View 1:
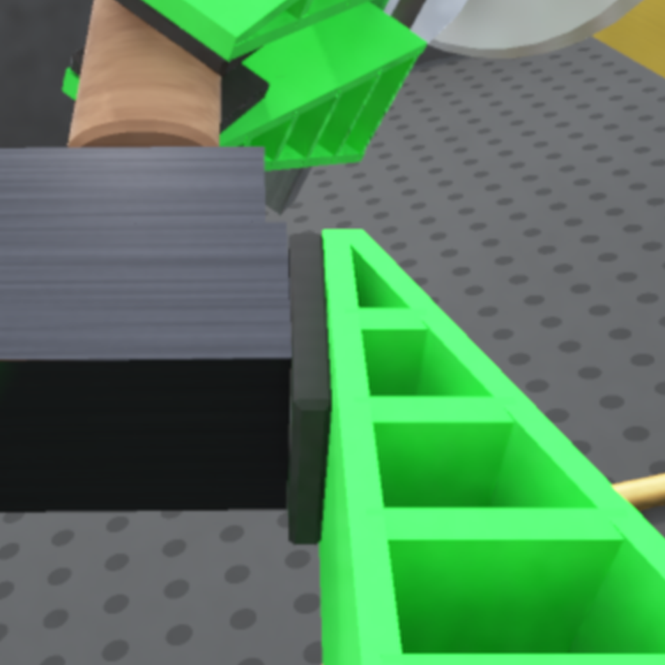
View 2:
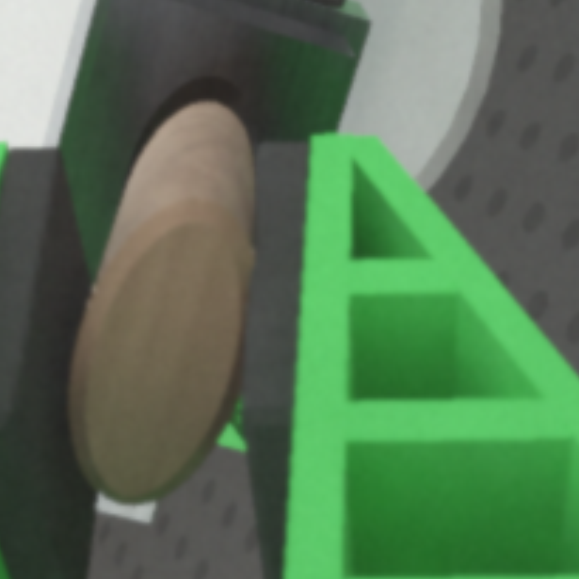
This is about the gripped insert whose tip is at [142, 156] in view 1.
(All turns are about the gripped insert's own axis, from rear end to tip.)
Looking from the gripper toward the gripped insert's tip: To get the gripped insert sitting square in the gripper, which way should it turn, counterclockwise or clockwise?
counterclockwise

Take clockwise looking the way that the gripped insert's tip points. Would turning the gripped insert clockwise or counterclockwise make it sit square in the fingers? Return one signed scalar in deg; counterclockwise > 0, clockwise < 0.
19

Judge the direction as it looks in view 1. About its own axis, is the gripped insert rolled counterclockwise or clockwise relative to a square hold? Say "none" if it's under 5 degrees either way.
counterclockwise
